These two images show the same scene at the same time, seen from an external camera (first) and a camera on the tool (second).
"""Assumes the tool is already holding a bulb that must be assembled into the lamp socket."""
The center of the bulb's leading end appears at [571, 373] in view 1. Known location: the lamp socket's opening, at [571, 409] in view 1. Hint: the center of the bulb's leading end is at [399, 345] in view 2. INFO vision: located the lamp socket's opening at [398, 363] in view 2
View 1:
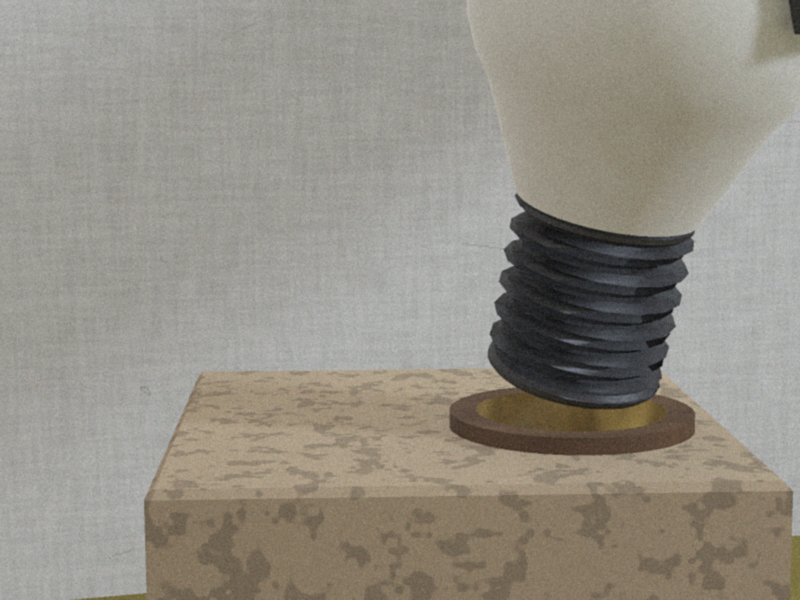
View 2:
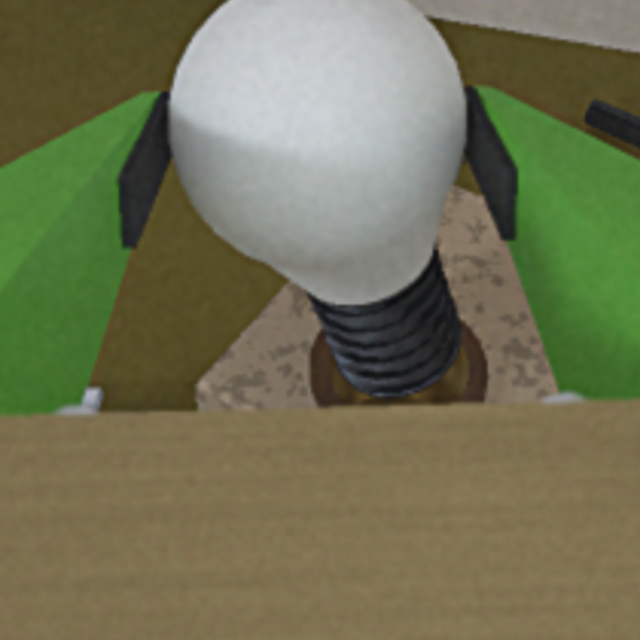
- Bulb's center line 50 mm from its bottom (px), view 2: [328, 147]
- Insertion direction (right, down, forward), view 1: [0.00, 0.99, 0.14]
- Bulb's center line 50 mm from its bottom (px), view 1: [644, 33]
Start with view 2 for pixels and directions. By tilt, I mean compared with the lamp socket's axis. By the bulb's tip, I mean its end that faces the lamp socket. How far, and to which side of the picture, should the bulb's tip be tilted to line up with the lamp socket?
16° to the left
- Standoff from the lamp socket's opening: 5.4 mm
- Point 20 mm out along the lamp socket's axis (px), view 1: [573, 272]
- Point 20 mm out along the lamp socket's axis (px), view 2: [401, 289]
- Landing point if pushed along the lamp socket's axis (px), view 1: [571, 409]
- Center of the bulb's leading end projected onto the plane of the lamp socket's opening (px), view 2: [398, 364]
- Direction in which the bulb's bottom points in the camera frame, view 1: [-0.15, 0.92, 0.36]
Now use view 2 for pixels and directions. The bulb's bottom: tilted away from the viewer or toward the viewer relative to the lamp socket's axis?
Away
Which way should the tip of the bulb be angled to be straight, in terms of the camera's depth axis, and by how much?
Toward the camera, 2°
